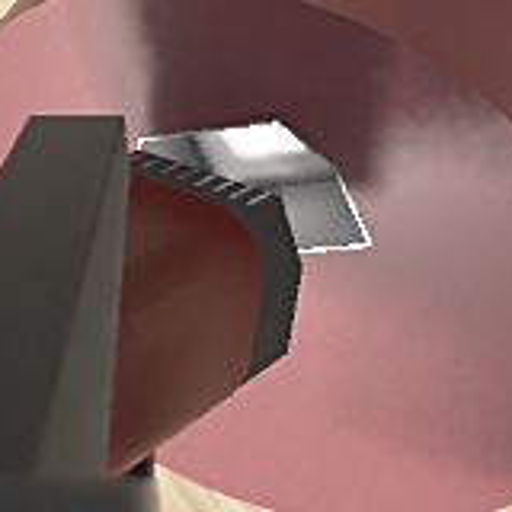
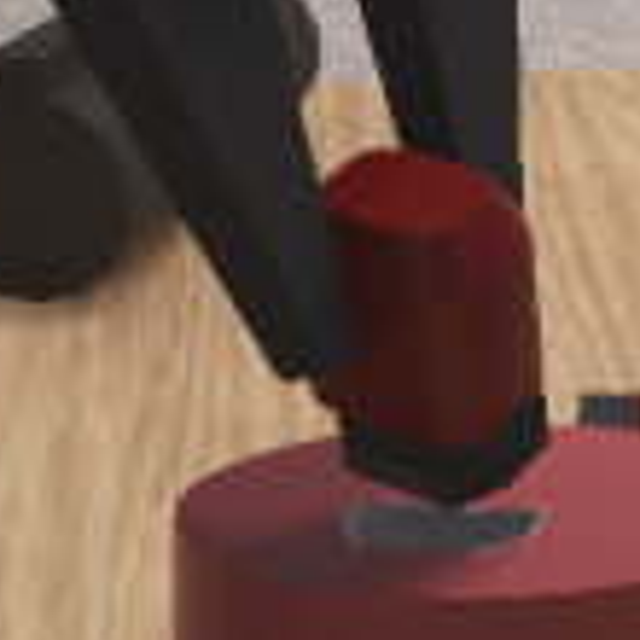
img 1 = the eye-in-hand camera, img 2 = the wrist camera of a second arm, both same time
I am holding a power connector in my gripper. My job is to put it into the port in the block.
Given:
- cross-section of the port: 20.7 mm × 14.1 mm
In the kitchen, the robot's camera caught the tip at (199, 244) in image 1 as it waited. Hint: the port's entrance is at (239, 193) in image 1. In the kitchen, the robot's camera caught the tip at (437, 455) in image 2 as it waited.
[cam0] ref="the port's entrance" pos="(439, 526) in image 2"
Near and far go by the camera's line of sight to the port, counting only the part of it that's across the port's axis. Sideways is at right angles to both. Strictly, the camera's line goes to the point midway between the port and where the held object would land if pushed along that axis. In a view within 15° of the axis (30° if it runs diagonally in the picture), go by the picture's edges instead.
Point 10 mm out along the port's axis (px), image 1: (198, 267)
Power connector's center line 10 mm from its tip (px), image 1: (137, 277)
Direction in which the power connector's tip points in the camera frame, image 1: [0.48, -0.27, 0.84]
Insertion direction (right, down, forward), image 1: [0.35, -0.66, 0.67]
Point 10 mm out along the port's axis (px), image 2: (440, 437)
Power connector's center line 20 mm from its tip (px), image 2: (418, 308)
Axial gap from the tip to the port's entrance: 8.4 mm
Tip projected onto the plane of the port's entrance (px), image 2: (436, 529)
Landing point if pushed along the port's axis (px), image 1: (234, 183)
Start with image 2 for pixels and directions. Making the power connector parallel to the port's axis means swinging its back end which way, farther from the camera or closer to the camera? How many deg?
25 deg farther
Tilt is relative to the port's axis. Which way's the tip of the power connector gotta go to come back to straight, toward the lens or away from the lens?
Toward
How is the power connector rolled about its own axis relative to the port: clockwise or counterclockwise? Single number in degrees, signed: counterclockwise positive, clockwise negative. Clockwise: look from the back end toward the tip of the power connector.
-23
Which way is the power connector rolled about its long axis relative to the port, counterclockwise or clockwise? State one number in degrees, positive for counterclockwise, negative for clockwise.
-23
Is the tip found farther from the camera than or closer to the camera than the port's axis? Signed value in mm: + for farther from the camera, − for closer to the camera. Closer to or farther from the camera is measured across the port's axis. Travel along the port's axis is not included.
-1.2
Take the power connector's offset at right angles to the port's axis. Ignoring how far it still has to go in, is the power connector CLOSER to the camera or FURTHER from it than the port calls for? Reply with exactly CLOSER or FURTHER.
CLOSER
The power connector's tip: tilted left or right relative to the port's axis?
Right
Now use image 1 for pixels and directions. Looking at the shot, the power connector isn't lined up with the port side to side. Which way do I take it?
Right
